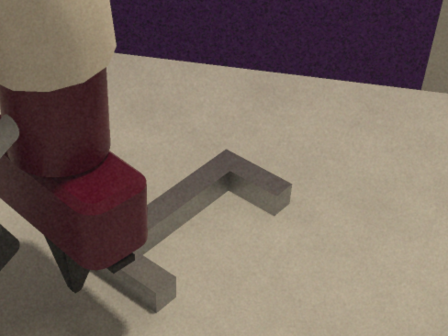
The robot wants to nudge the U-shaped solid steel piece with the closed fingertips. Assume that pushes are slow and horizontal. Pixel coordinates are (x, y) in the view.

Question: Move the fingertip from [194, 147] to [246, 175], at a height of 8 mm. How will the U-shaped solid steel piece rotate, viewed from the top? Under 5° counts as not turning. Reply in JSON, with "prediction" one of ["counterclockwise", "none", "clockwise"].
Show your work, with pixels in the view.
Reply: In the view, it goes mostly right.
The center of mass is at [183, 217].
The push's line passes above the center of mass.
Pushing right, above the center of mass, turns it clockwise.
Answer: {"prediction": "clockwise"}
